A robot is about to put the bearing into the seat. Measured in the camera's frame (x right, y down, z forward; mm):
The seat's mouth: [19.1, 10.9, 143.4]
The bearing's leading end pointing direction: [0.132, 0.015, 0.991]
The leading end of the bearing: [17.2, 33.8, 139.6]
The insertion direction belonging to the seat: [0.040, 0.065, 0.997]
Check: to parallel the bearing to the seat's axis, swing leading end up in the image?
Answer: no
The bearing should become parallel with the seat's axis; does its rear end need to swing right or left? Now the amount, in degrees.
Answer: right, 5.3°
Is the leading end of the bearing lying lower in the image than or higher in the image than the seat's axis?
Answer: lower
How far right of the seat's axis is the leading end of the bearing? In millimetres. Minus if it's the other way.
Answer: -1.9
